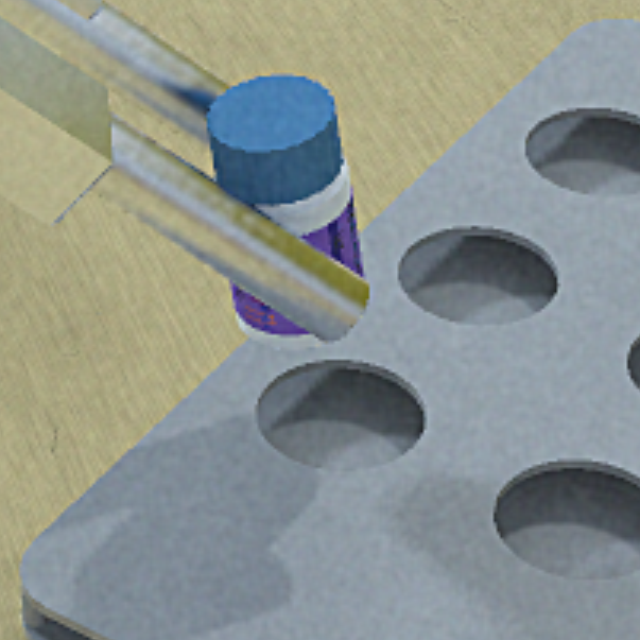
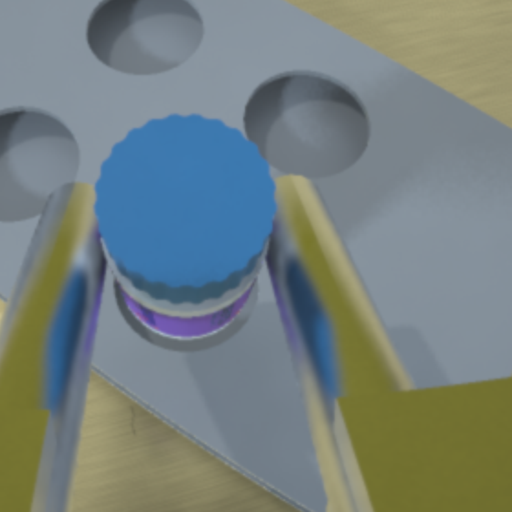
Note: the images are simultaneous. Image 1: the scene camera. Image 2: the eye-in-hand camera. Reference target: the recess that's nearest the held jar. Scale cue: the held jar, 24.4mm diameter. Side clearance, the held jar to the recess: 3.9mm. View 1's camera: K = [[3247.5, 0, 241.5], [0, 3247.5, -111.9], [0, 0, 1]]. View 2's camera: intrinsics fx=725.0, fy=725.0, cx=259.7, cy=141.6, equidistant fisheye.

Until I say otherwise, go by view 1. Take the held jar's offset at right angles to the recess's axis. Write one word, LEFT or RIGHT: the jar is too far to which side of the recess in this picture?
LEFT

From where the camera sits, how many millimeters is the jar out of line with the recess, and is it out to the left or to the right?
7.7 mm, to the left

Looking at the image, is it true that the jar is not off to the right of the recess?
Yes

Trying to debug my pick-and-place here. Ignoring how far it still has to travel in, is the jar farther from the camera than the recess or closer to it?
Closer

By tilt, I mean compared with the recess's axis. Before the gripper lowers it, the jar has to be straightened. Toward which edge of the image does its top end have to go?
Right
